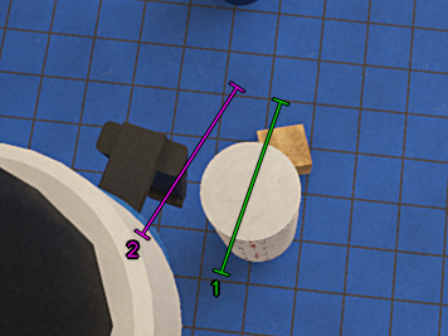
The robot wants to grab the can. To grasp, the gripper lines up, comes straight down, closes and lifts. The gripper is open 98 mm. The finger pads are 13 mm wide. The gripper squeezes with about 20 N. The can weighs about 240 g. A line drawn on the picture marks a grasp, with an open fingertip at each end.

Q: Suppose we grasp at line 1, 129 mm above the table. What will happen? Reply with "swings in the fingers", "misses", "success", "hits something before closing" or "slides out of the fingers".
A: success
